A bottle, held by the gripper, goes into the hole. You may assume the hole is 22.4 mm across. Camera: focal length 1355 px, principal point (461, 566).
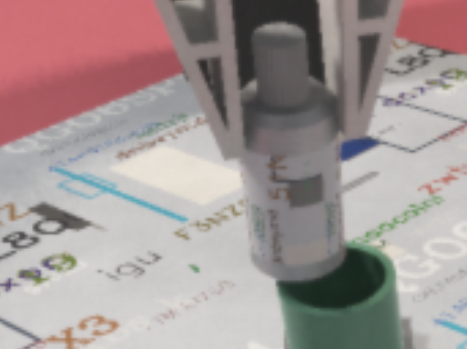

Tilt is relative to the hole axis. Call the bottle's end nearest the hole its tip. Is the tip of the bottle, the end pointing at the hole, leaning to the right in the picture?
No
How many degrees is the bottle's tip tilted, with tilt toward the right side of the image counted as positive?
-4°
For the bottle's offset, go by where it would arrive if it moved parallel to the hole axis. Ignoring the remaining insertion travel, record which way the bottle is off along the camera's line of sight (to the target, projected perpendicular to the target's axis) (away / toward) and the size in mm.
Away, 3.9 mm
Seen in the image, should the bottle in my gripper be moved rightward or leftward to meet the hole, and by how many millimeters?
Rightward, 7.4 mm
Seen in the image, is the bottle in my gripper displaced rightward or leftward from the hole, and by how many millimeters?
Leftward, 7.4 mm
